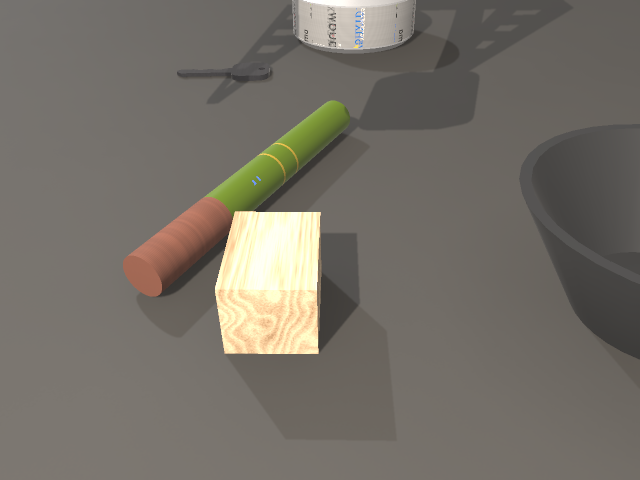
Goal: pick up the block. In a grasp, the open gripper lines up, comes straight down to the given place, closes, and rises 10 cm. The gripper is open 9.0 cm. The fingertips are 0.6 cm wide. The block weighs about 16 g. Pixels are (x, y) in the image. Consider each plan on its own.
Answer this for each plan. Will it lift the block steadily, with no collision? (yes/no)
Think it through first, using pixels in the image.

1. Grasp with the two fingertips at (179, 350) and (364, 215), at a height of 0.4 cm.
Way in: clear.
The fingers overlap it by 2.0 cm from their tips.
They meet a corner or a slope.
That's too steep for friction to hold.
Answer: no

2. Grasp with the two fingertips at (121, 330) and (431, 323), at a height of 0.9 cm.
Way in: clear.
The fingers overlap it by 1.6 cm from their tips.
Width at the pads: 2.7 cm
Once gripped, the pads press on it head-on.
Weight: about 16 g
Center of mass: (274, 279), 1.8 cm horizontally from the middle of where it's gripped
The pads can hold that.
Answer: yes

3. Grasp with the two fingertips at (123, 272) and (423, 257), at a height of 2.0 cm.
Way in: clear.
The fingers overlap it by 0.5 cm from their tips.
Width at the pads: 2.7 cm
Once gripped, the pads press on it about 5° from head-on.
Weight: about 16 g
Center of mass: (274, 279), 0.2 cm horizontally from the middle of where it's gripped
The pads can hold that.
Answer: yes

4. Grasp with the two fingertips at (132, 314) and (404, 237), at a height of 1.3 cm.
Way in: clear.
The fingers overlap it by 1.2 cm from their tips.
Width at the pads: 3.2 cm
Once gripped, the pads press on it about 25° from head-on.
Weight: about 16 g
Center of mass: (274, 279), 0.2 cm horizontally from the middle of where it's gripped
The pads can hold that.
Answer: yes

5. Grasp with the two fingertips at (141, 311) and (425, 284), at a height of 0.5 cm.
Way in: clear.
The fingers overlap it by 2.0 cm from their tips.
Width at the pads: 2.8 cm
Once gripped, the pads press on it about 5° from head-on.
Weight: about 16 g
Center of mass: (274, 279), 0.1 cm horizontally from the middle of where it's gripped
The pads can hold that.
Answer: yes
